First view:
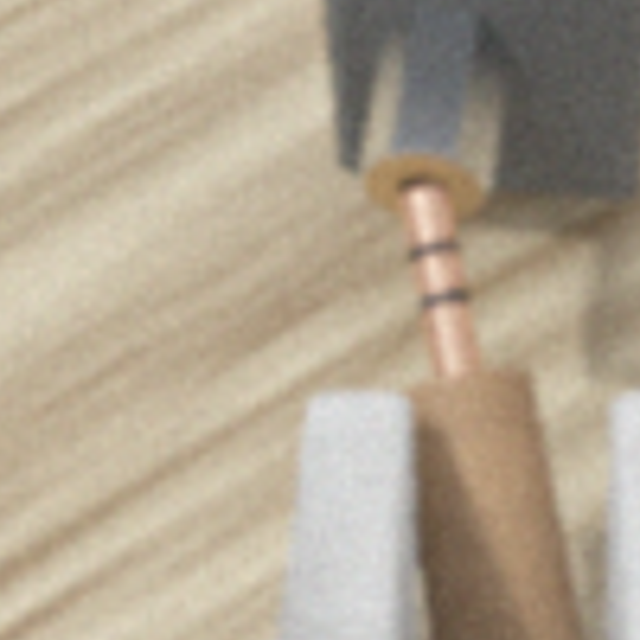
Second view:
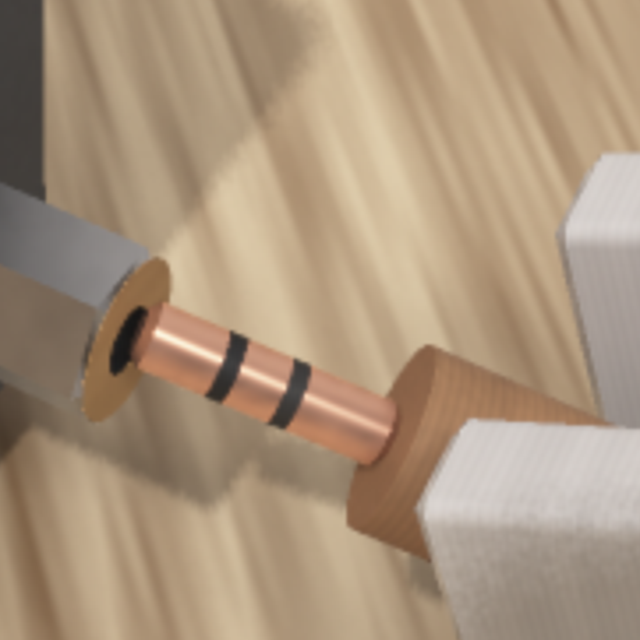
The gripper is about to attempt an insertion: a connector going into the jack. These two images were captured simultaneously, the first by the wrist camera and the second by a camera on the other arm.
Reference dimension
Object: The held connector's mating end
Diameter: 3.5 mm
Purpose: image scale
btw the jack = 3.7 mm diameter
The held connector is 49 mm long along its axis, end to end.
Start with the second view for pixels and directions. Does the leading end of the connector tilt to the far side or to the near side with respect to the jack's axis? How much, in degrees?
27° to the near side

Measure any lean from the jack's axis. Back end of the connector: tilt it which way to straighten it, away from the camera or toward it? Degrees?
Toward the camera, 27°

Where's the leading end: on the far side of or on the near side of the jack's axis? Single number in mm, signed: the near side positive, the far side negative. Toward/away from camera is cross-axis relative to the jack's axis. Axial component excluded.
0.8

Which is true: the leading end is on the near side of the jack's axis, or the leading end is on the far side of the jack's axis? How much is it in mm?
0.8 mm to the near side
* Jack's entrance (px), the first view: [423, 189]
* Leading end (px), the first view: [422, 188]
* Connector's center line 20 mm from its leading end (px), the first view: [477, 475]
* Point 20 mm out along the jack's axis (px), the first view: [380, 447]
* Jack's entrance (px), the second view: [127, 340]
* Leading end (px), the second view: [139, 330]
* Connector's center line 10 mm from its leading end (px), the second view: [319, 407]
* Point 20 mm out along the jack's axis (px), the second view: [482, 501]
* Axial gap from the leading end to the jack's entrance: 0.6 mm
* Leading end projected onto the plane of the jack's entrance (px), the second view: [128, 325]
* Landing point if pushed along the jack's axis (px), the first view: [424, 181]
